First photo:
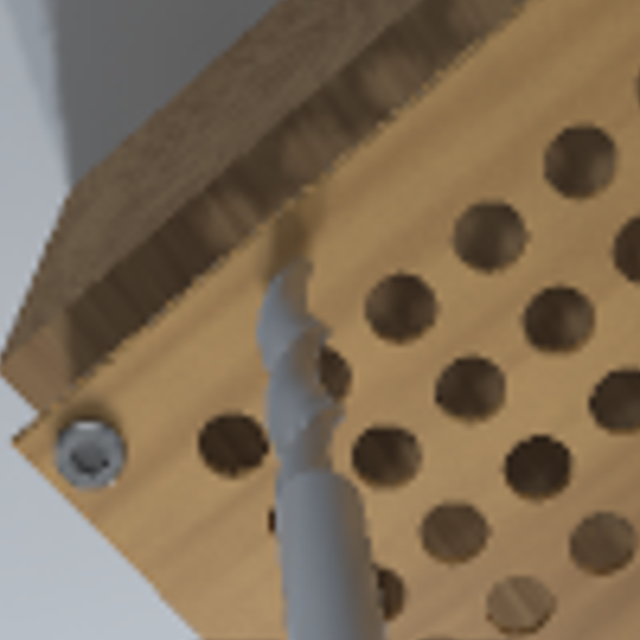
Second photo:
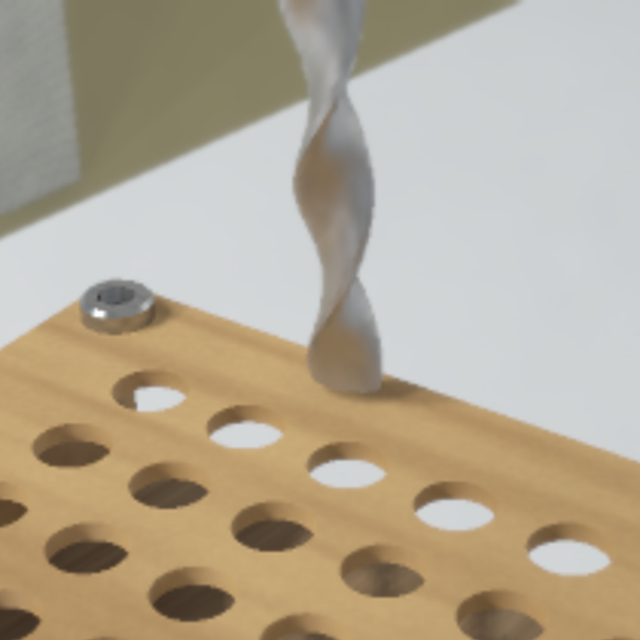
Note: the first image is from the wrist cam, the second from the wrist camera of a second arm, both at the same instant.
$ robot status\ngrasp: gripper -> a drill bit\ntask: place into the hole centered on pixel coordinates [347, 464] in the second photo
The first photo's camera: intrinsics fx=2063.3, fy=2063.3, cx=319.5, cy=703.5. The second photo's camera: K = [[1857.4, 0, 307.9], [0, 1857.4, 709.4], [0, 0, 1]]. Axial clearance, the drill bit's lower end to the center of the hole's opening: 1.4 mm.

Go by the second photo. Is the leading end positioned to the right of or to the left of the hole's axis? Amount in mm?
0 mm
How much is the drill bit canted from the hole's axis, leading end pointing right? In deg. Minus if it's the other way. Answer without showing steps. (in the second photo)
2.9
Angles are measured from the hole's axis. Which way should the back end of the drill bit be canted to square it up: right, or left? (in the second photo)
It should be canted right.
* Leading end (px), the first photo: (287, 285)
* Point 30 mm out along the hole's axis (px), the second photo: (347, 110)
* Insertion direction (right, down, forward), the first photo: [0.00, -0.48, 0.88]
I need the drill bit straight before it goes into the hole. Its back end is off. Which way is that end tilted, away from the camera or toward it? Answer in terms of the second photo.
Toward the camera.
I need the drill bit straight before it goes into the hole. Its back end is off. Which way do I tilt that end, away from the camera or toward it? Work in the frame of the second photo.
Away from the camera.
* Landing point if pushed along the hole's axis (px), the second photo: (345, 394)
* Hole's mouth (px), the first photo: (401, 309)
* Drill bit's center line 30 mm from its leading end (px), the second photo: (324, 47)
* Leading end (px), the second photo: (345, 380)
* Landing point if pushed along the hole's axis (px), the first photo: (288, 280)
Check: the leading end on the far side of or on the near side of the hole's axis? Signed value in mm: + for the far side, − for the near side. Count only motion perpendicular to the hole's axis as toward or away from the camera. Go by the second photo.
11
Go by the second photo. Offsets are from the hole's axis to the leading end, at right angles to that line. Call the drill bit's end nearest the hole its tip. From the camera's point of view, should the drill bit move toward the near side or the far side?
Toward the near side.
